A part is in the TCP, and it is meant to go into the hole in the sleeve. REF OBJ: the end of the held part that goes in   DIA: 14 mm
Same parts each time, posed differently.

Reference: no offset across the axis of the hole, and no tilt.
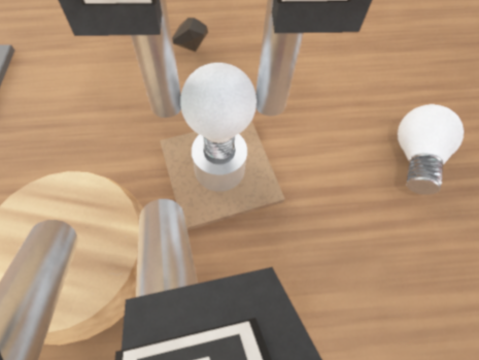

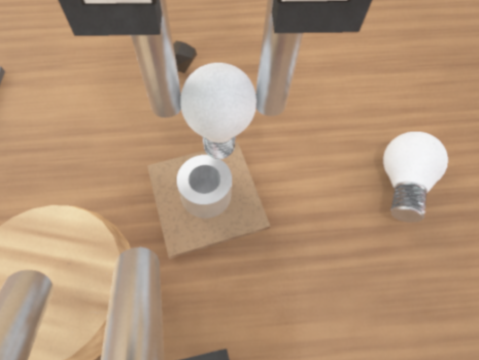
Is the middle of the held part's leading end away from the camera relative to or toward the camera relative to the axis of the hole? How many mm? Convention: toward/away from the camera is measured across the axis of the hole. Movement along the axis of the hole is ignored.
10.2 mm away

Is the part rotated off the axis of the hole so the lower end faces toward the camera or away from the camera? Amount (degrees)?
0 deg

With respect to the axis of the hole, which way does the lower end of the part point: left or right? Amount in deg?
0 deg

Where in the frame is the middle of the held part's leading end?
(219, 146)

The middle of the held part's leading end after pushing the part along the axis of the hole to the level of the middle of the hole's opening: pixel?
(219, 158)
